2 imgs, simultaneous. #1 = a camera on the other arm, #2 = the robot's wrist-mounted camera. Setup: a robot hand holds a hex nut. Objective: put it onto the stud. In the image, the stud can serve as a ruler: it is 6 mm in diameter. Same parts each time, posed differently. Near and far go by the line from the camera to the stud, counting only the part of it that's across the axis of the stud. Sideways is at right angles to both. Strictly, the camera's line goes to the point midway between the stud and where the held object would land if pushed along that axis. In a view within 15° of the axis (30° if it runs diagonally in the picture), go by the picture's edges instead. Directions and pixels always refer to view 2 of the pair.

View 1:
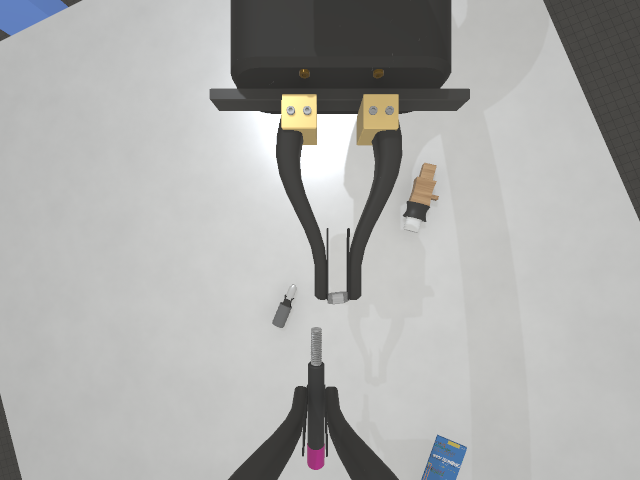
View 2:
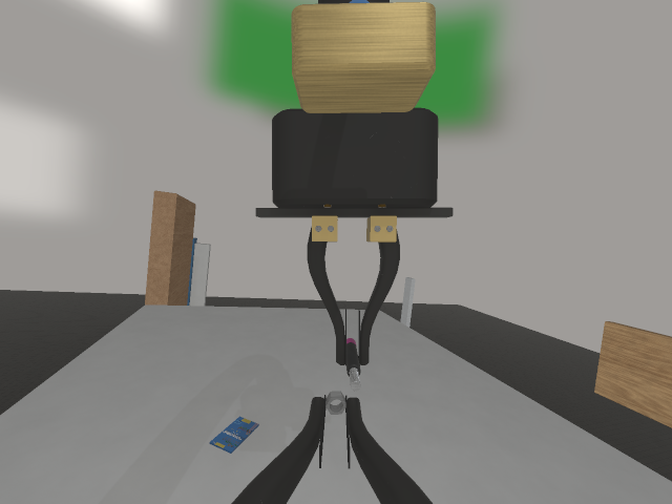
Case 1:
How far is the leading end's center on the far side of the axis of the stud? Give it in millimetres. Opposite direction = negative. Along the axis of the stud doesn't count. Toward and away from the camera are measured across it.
-1
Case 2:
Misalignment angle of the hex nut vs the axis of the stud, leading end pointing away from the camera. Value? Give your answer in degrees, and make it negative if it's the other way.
-7
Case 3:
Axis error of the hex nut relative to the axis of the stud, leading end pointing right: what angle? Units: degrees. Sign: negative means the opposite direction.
-6
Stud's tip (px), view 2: (355, 386)
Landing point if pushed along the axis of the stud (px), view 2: (335, 385)

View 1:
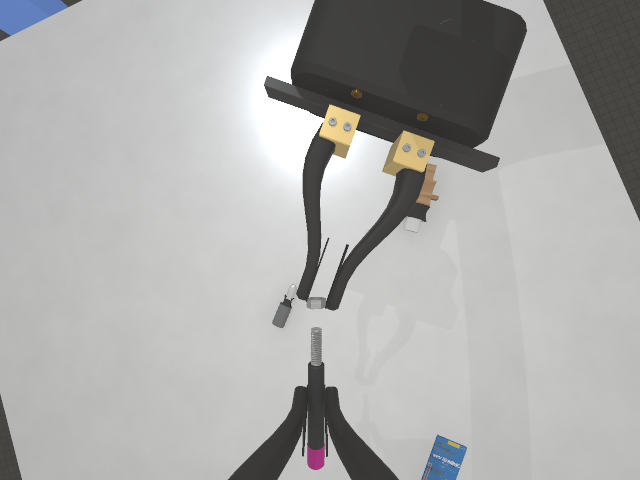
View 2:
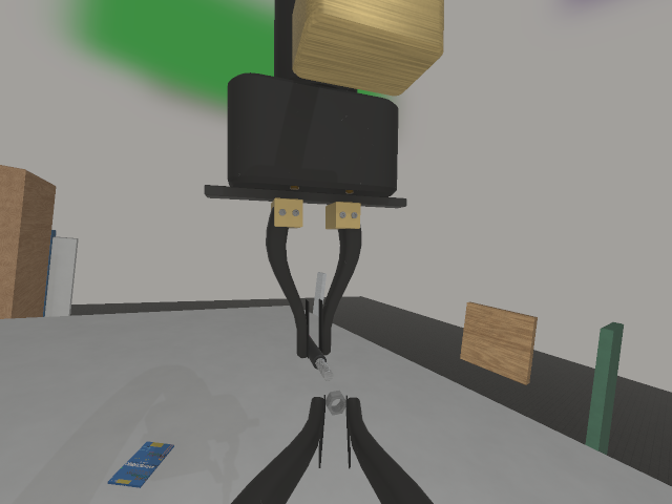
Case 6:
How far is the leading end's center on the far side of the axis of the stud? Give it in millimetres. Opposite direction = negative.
7
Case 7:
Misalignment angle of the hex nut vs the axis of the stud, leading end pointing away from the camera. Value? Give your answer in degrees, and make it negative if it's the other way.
-3
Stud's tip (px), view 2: (328, 376)
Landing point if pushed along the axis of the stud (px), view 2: (329, 390)
